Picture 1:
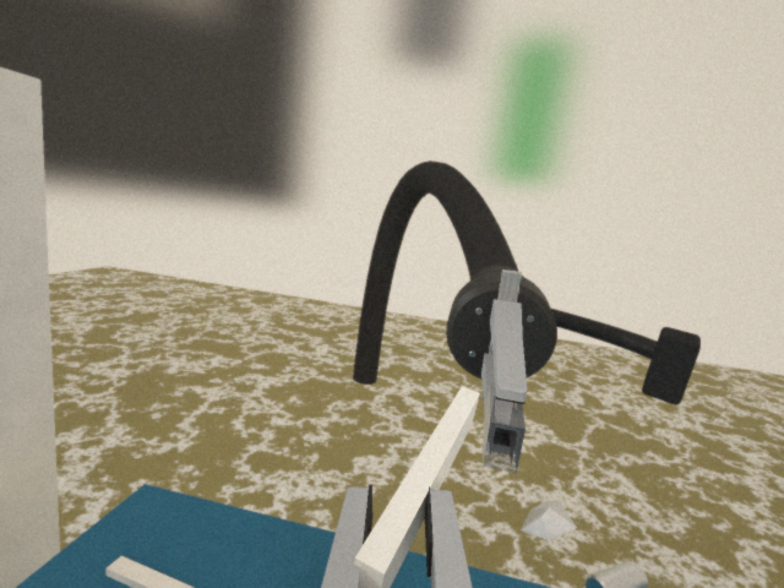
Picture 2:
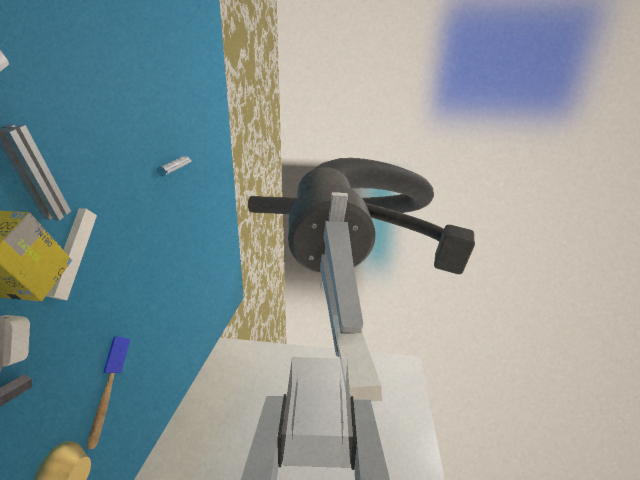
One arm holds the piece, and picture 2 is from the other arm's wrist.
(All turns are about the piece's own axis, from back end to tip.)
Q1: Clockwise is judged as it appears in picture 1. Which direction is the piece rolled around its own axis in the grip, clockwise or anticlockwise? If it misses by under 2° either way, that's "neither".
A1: clockwise

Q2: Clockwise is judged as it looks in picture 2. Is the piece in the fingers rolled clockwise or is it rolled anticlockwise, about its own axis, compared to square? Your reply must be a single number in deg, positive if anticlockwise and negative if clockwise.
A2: 9
